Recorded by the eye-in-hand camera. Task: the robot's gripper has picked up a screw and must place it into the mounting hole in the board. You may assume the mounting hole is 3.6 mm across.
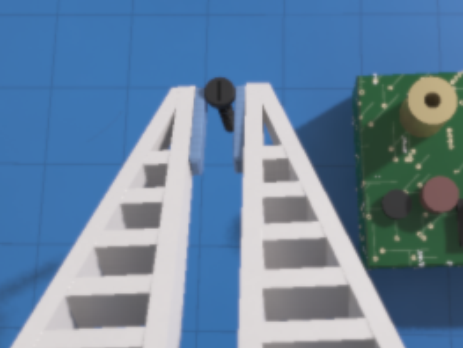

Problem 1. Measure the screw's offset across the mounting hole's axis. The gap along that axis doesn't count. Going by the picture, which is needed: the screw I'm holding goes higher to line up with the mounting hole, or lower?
higher
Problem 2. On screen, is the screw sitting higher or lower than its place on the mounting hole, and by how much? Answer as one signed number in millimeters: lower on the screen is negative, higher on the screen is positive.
-5.8 mm
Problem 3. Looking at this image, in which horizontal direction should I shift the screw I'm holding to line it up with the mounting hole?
To the right.
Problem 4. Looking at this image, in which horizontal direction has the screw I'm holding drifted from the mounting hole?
To the left.
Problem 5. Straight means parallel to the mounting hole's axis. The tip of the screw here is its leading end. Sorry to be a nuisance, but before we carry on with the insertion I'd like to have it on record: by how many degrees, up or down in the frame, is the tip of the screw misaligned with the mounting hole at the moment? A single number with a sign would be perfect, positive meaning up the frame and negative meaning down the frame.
-5.8°
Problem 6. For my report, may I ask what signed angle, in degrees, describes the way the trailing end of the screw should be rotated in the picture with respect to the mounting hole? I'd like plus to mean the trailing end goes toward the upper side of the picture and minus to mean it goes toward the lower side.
-5.8°
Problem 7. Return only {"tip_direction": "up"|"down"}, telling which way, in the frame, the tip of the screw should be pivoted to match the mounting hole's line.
{"tip_direction": "up"}
